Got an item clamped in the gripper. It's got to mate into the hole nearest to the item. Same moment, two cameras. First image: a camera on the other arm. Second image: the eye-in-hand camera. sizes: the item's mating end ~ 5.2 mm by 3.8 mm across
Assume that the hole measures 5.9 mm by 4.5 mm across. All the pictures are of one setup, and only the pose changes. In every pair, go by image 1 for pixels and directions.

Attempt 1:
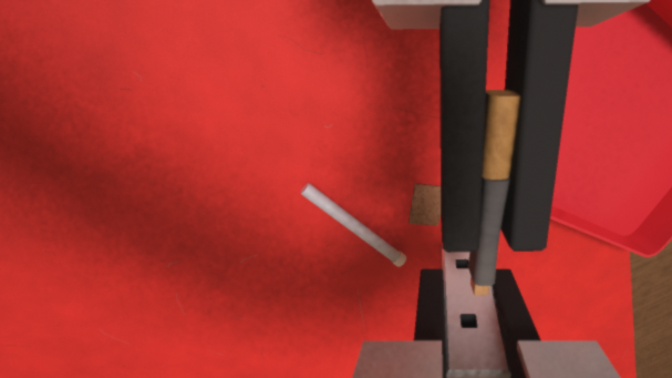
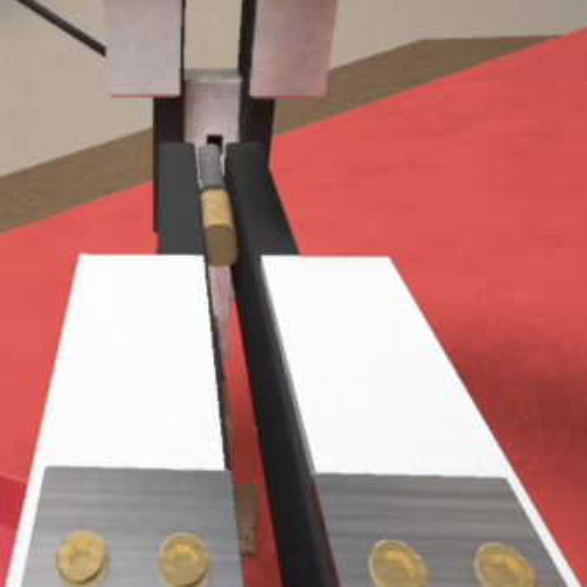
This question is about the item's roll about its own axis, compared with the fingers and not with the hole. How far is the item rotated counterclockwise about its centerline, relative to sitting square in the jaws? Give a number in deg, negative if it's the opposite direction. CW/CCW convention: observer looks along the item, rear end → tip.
+6.3

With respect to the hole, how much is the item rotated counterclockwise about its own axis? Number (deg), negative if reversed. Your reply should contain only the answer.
+6.7

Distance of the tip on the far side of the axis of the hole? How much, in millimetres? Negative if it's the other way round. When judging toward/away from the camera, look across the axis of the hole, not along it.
0

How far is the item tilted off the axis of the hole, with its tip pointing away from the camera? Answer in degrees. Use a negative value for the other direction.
-0.3

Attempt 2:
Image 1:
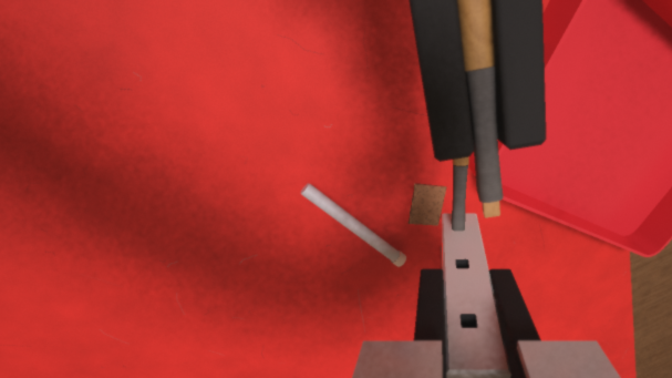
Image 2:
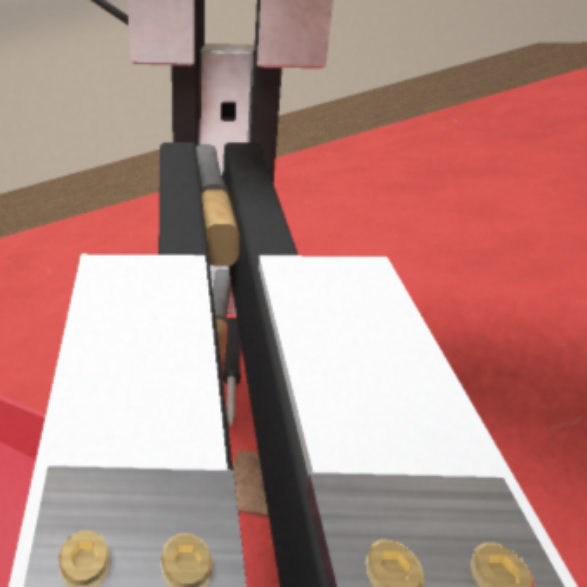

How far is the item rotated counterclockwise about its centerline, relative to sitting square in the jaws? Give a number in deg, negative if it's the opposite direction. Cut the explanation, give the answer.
0.0

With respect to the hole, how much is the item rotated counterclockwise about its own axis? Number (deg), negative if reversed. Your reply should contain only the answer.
0.0

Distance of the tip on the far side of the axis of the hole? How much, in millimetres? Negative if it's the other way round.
+5

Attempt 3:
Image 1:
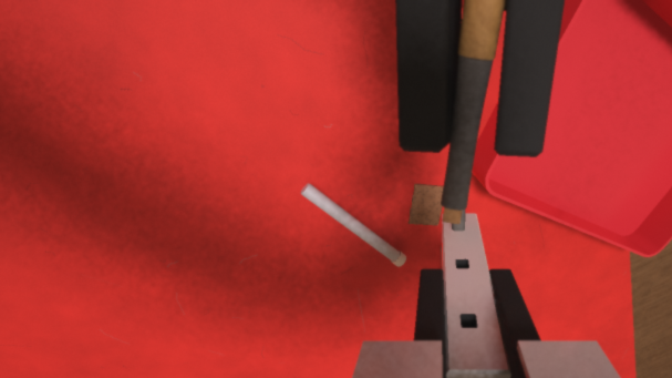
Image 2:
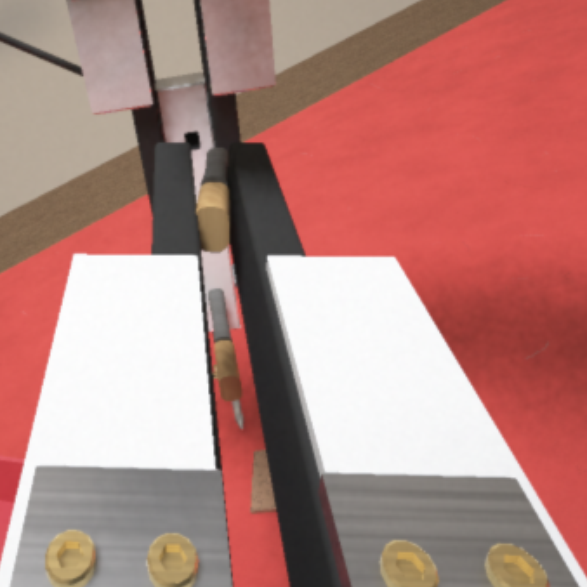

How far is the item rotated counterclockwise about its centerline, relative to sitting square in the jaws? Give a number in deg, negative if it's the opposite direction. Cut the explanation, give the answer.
+3.2

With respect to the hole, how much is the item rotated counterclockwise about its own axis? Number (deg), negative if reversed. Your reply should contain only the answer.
-5.6

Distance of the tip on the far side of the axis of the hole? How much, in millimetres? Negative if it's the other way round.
-4

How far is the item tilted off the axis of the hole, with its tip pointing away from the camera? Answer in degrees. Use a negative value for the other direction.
+5.7
